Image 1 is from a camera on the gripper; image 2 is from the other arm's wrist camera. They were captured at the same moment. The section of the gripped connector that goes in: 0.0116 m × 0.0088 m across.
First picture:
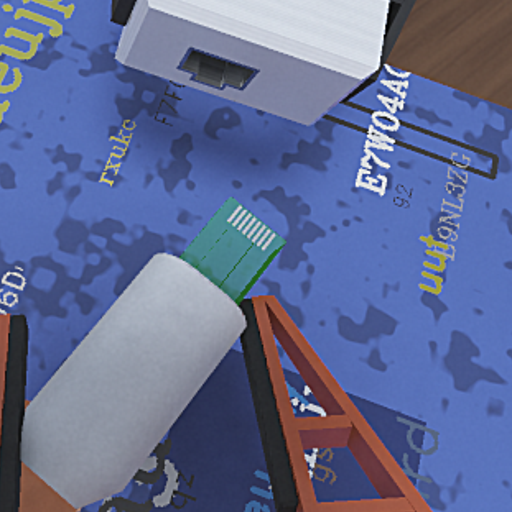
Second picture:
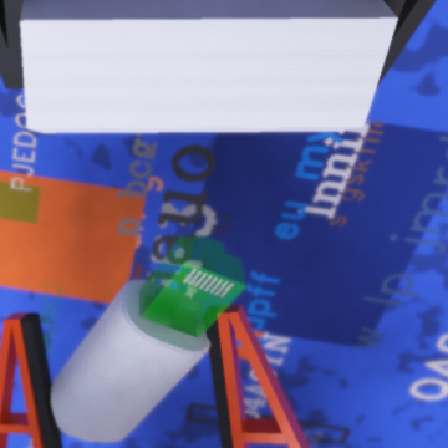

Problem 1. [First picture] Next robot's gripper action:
Swing the gripped connector's back end 24° right and 6° farther from the camera, pivoting on its tip. Roll it 4° clockwise, as seen from its back end. Move the gripped connector 0.0116 m left and 0.0021 m farther from the camera. Then push it straight in.

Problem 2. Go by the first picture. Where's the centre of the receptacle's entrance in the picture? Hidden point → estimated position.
(217,69)

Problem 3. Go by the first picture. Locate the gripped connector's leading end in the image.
(252,223)

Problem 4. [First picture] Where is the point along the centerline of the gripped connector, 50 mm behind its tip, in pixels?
(56,469)

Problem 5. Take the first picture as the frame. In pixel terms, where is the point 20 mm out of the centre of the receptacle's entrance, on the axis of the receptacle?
(194,166)

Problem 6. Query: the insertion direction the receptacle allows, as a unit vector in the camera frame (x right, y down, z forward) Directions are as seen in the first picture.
[0.25, -0.92, 0.30]

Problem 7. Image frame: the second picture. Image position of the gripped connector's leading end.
(214,260)

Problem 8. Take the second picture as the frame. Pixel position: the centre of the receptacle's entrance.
(159,88)

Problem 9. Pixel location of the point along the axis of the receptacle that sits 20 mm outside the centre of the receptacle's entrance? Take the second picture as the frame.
(150,198)

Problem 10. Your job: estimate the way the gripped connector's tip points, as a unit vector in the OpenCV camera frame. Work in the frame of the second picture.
[0.42, -0.67, -0.61]

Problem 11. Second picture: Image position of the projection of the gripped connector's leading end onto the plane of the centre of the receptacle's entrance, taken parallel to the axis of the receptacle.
(240,106)

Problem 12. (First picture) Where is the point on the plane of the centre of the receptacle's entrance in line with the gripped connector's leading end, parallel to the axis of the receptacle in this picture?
(282,74)
